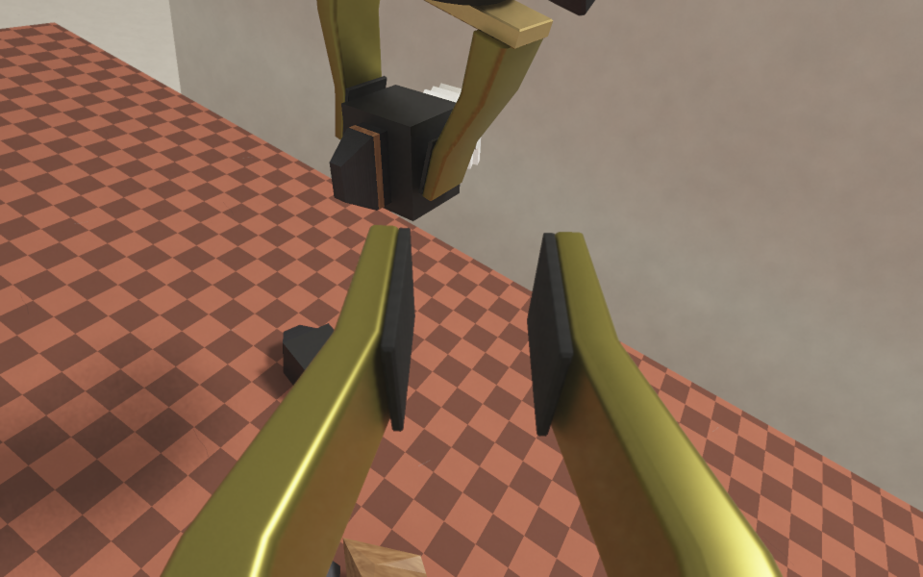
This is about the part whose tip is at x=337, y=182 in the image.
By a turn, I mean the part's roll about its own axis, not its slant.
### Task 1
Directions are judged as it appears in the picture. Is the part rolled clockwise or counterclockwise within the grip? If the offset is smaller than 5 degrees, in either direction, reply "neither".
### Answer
Counterclockwise
